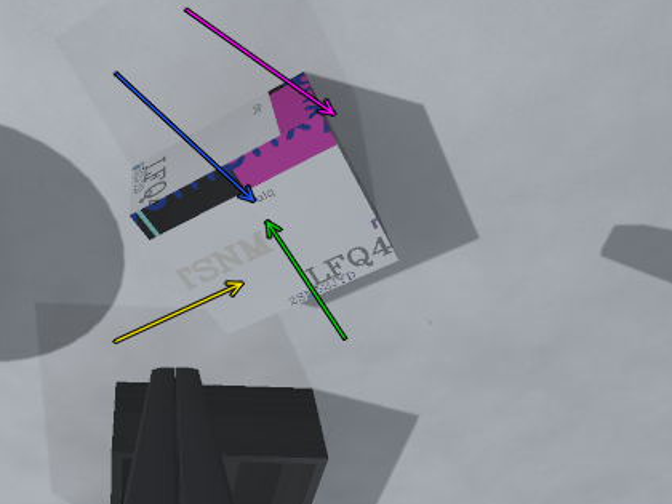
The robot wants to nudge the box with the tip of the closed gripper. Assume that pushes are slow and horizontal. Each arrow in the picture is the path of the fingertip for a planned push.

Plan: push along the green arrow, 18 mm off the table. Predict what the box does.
It slides along with almost no turn.
